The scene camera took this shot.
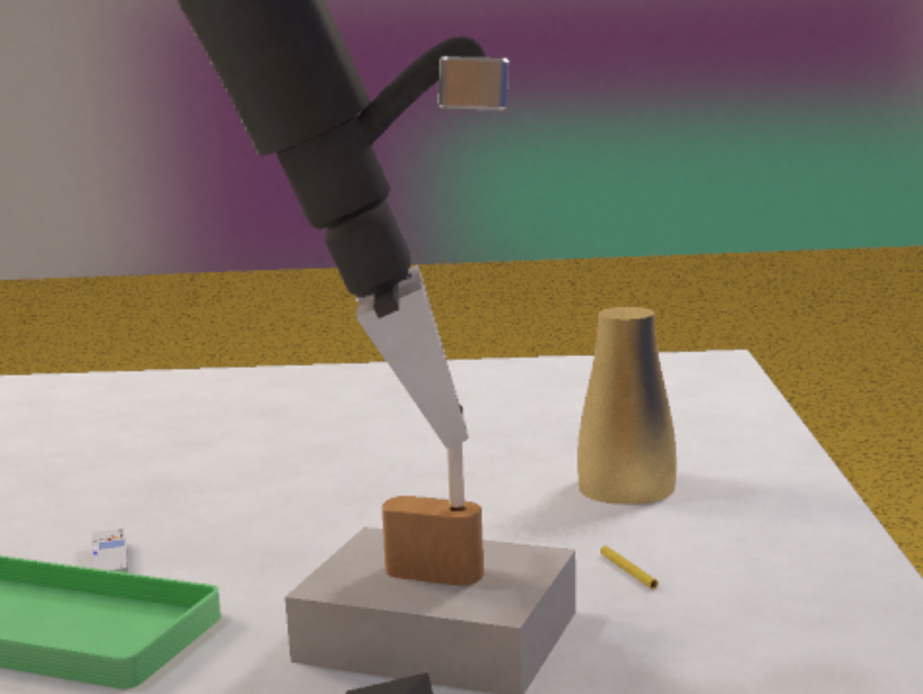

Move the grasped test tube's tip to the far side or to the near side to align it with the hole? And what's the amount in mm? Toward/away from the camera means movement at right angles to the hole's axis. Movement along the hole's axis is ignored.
Can't tell exactly from this view: somewhere between 4.0 mm to the near side and 8.0 mm to the far side. A closer look or another angle would help.

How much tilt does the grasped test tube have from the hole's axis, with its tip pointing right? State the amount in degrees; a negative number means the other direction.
0
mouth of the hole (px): [457, 508]
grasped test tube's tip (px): [457, 504]
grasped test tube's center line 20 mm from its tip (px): [455, 468]
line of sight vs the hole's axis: 69 deg
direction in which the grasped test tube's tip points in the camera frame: [0.04, 0.95, 0.30]
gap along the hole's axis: 2.2 mm
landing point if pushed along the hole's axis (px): [457, 508]
